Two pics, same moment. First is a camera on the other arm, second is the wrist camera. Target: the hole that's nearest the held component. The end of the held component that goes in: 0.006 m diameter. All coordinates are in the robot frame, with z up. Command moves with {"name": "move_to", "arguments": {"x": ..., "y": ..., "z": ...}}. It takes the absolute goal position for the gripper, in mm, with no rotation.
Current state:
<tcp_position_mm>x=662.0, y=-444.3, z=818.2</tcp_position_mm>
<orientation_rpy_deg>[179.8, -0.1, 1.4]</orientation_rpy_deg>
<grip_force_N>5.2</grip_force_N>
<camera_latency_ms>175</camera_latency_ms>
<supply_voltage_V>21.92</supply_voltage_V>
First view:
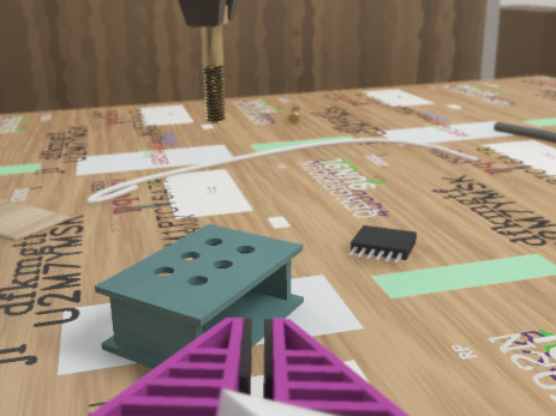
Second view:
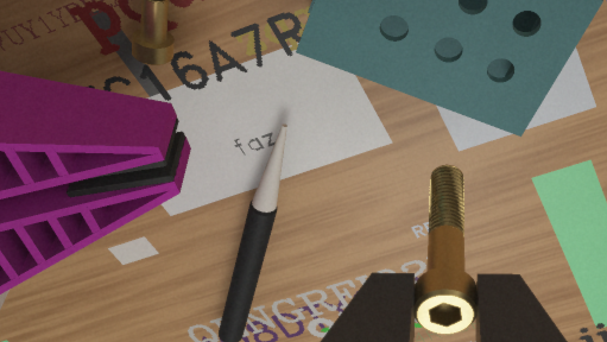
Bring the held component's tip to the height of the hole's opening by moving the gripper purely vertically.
{"name": "move_to", "arguments": {"x": 662.0, "y": -444.3, "z": 773.3}}
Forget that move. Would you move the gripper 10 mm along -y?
{"name": "move_to", "arguments": {"x": 662.0, "y": -454.3, "z": 818.2}}
